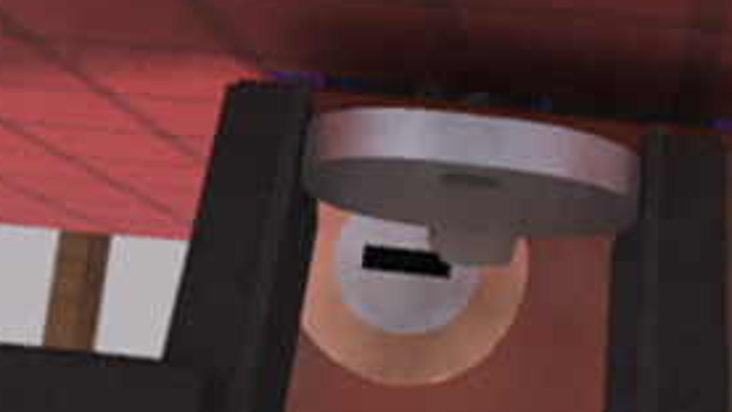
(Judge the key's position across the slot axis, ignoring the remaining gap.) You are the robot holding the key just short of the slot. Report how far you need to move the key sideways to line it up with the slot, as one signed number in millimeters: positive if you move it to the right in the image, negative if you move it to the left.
-5.7 mm

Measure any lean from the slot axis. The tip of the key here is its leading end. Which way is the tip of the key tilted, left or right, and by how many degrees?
Left, 2 degrees

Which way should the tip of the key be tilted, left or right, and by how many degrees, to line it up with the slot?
Right, 2 degrees

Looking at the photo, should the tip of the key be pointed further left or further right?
It should be pointed further right.

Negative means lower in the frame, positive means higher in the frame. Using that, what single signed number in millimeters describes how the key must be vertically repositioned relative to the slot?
+0.8 mm

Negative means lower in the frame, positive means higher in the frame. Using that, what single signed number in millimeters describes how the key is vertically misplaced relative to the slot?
-0.8 mm

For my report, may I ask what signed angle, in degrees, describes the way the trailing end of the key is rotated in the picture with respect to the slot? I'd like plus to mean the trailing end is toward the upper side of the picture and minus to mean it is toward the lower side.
+2°
